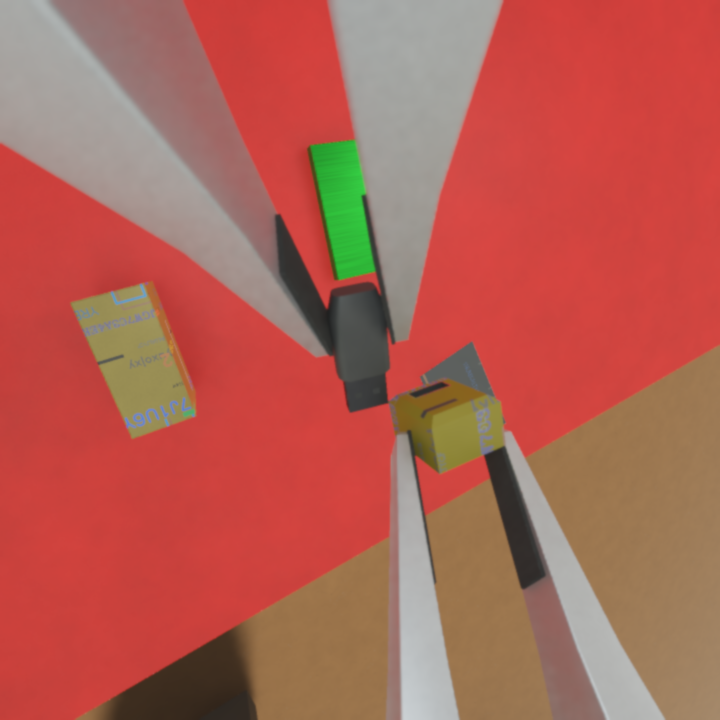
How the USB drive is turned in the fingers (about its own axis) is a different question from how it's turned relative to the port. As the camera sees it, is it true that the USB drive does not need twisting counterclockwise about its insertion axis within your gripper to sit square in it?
Yes
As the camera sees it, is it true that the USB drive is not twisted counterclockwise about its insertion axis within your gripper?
No
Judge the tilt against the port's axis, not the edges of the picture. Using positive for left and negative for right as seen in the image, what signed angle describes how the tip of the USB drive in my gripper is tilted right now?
5°
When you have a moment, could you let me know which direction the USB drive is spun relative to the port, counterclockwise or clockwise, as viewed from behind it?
Clockwise
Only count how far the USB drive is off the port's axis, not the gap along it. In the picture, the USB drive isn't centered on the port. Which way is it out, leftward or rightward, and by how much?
Leftward, 19.1 mm
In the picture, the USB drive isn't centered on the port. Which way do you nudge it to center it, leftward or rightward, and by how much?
Rightward, 19.1 mm
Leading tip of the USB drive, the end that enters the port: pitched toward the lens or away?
Away
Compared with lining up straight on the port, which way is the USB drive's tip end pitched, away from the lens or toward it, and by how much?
Away from the lens, 14°
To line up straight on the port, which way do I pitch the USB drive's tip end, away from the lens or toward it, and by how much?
Toward the lens, 14°
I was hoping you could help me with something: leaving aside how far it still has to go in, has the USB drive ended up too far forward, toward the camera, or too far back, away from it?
forward
